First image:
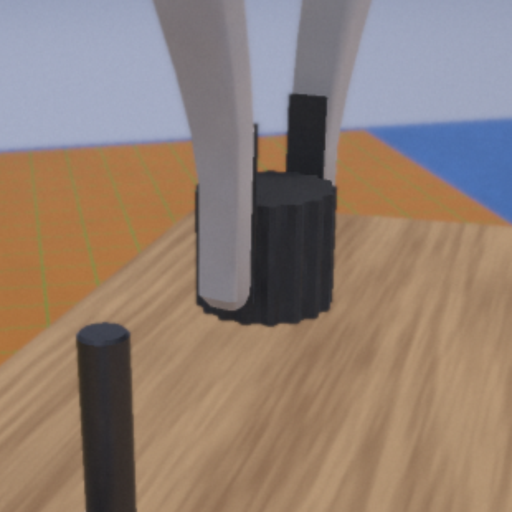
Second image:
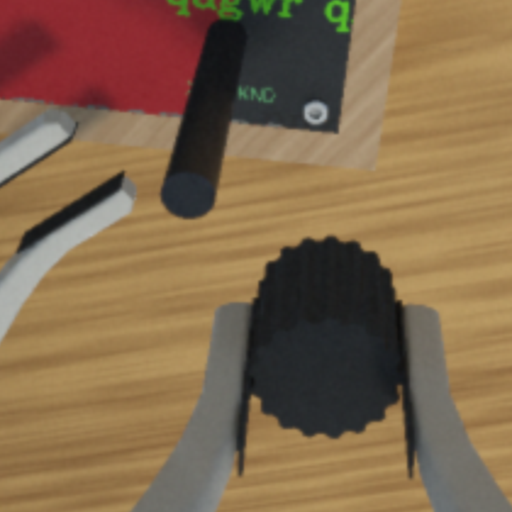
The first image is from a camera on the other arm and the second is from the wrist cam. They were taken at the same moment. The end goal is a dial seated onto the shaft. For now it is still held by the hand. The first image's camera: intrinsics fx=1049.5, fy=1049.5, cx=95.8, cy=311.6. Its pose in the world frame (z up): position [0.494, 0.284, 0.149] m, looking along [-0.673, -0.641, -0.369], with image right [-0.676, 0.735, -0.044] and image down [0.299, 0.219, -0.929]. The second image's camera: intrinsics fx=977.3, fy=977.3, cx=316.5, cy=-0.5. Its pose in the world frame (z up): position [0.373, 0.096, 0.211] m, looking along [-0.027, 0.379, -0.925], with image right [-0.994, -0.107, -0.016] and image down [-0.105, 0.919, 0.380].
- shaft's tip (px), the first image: [102, 331]
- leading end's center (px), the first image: [263, 300]
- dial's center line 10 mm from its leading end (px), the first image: [264, 241]
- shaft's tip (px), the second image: [187, 198]
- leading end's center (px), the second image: [326, 292]
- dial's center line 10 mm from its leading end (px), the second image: [326, 337]
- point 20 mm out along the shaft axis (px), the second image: [166, 284]
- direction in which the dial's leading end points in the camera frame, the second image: [0.02, -0.38, 0.92]
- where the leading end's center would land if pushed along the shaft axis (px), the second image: [326, 287]
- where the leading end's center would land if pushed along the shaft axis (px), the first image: [263, 307]
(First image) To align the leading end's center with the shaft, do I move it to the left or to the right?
left
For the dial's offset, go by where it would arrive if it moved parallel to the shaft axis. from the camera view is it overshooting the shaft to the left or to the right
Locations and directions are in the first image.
to the right
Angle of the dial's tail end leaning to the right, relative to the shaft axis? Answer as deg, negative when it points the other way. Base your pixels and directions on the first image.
0
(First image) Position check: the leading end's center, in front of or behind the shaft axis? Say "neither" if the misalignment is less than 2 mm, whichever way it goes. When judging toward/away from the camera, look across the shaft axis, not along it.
behind
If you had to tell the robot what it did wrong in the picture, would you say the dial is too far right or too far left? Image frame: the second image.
I'd say it's too far right.
